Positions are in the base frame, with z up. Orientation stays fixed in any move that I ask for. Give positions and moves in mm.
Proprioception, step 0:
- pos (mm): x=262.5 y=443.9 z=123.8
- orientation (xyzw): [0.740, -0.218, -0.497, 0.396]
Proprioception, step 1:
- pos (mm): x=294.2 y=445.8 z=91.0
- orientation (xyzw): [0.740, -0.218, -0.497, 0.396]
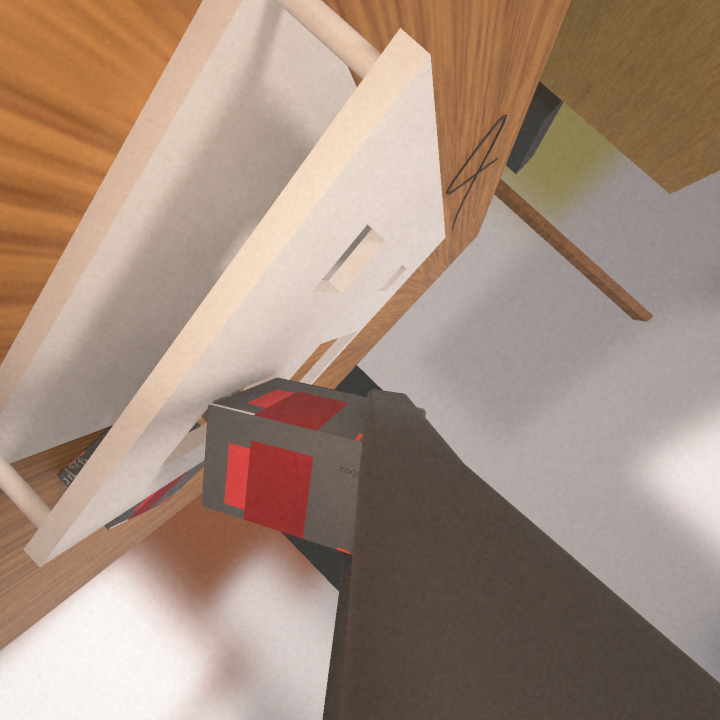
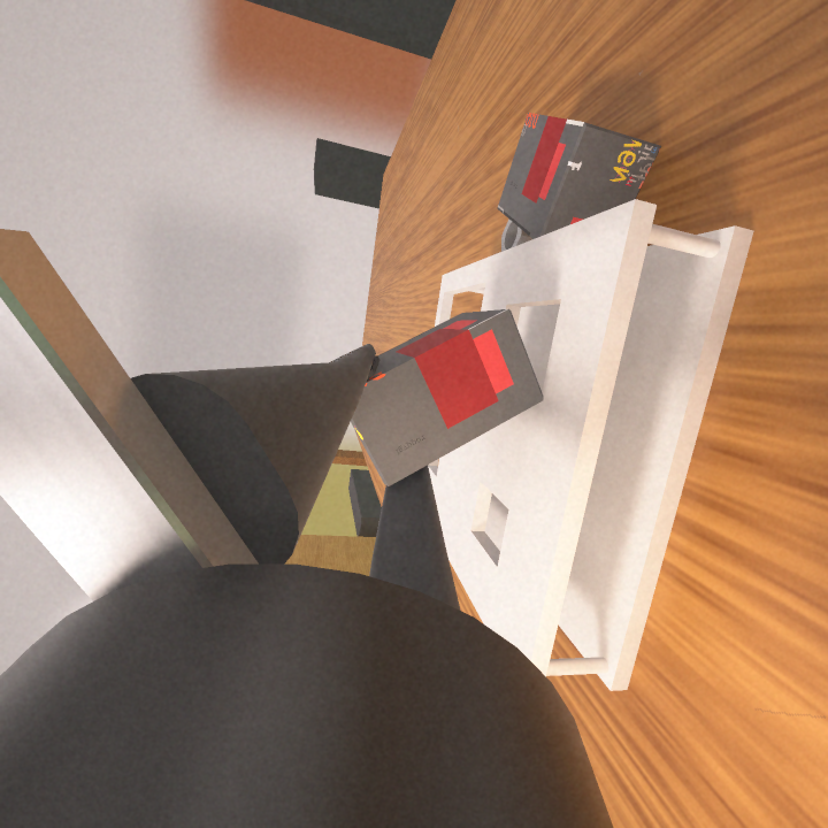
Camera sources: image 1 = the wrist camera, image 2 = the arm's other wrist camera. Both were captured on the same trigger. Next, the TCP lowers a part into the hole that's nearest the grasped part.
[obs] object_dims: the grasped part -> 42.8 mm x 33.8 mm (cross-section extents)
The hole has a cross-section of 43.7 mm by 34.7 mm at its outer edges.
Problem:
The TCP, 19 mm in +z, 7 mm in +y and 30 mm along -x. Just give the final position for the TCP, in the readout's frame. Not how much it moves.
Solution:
x=264.2 y=452.8 z=110.0
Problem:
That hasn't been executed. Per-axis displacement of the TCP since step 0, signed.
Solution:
x=31.7 y=1.9 z=-32.8
